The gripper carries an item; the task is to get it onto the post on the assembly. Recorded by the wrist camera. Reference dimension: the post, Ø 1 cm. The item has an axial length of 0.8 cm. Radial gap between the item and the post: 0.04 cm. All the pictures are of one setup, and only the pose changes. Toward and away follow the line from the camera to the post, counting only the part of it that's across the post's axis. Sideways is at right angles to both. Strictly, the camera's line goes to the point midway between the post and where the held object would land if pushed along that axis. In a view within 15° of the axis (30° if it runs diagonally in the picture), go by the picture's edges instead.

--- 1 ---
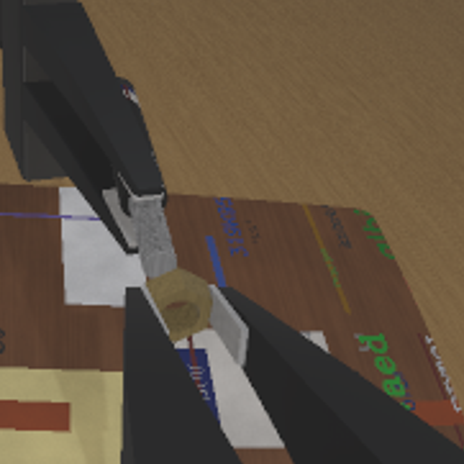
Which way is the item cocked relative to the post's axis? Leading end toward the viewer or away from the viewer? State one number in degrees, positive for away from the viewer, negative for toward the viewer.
1
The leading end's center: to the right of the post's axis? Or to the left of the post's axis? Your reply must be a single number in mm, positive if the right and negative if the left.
1.8
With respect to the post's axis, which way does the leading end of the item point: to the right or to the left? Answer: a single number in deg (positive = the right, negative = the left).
-1

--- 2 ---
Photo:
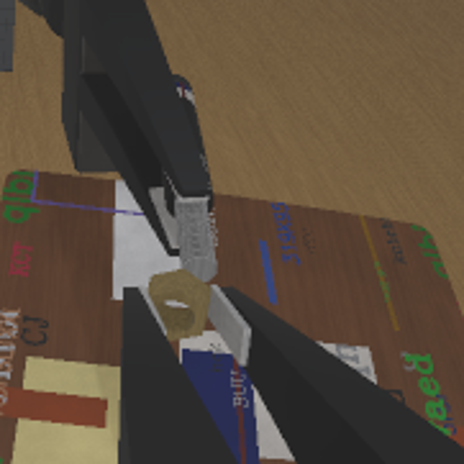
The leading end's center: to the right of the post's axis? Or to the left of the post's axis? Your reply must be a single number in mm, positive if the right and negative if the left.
-5.9
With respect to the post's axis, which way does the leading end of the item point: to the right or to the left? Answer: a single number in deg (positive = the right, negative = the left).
12

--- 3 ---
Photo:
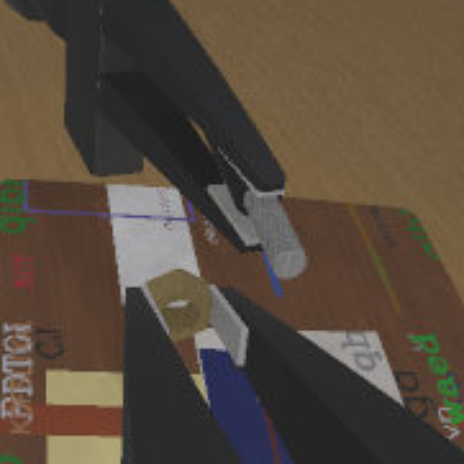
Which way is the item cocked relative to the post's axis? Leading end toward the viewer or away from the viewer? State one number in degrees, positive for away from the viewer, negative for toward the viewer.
0
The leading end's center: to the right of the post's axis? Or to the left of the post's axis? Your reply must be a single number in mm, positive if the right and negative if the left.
-31.3
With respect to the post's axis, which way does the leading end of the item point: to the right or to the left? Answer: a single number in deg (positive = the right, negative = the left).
0

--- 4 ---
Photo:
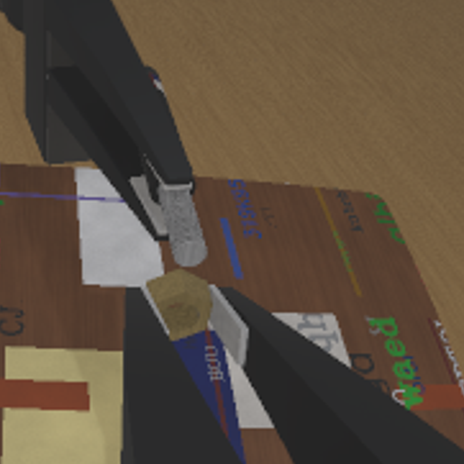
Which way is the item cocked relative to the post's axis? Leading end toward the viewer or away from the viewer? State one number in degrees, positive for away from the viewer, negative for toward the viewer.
-2
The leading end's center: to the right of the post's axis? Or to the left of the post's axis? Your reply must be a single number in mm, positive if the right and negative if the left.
-6.7
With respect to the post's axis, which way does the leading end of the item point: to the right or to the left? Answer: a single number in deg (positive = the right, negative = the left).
1

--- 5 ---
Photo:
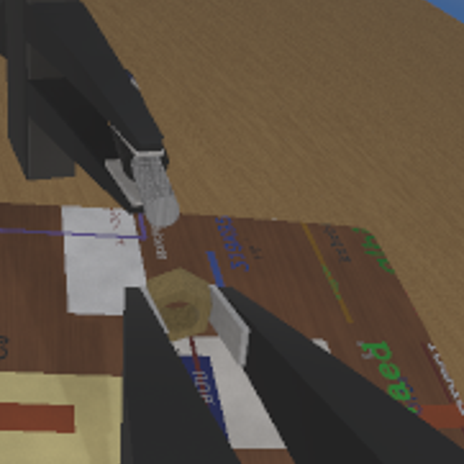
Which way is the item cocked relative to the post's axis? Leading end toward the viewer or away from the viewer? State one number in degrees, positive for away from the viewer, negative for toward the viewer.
-4
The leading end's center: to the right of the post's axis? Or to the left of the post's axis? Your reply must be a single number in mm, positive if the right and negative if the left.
-3.3
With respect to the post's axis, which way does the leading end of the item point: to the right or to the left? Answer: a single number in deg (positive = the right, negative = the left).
7
